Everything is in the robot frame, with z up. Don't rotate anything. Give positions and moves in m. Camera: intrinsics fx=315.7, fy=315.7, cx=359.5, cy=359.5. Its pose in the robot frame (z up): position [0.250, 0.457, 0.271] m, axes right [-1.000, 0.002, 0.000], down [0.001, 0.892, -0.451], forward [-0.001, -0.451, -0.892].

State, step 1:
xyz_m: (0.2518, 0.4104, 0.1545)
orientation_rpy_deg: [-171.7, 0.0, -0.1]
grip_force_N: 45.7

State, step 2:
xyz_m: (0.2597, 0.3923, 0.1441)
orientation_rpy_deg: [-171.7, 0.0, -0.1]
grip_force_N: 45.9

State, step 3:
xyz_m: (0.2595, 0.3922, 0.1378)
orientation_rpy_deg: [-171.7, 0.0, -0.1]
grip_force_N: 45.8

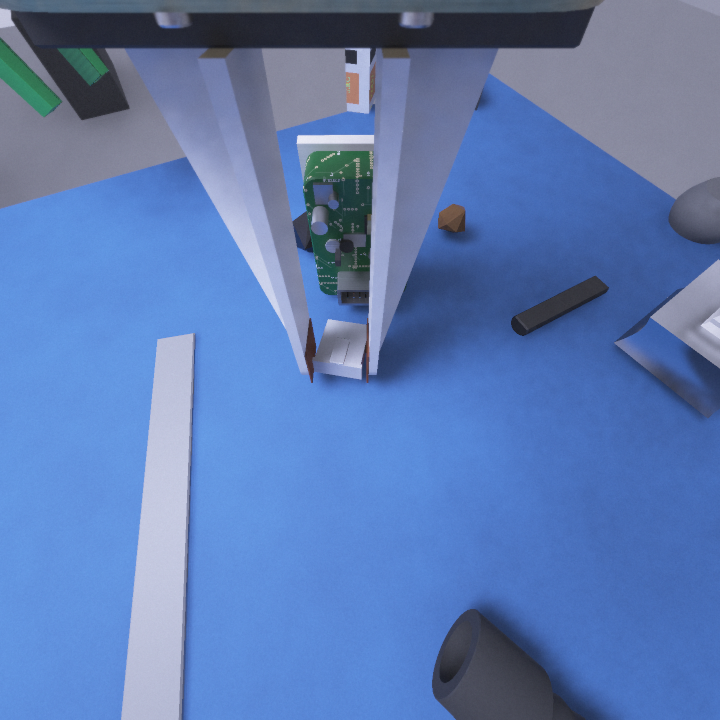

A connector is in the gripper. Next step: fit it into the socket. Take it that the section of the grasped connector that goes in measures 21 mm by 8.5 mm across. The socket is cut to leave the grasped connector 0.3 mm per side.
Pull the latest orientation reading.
[-171.7, 0.0, -0.1]

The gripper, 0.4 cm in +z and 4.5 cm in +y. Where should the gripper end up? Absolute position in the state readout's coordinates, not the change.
(0.2595, 0.4372, 0.1418)

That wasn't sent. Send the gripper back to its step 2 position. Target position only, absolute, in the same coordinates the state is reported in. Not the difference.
(0.2597, 0.3923, 0.1441)
